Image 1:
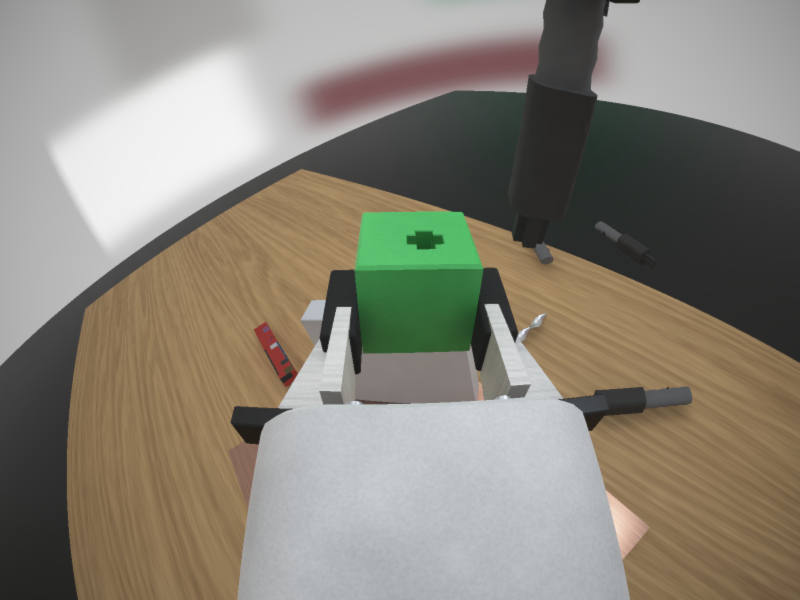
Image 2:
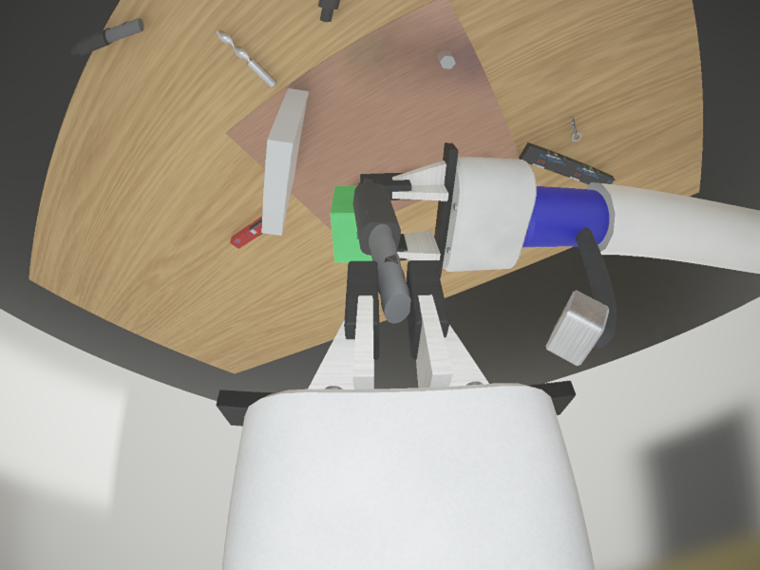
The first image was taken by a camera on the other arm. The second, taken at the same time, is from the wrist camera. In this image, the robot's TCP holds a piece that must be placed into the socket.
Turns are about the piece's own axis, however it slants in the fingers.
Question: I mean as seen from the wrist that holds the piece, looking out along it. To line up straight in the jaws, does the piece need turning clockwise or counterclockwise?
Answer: counterclockwise
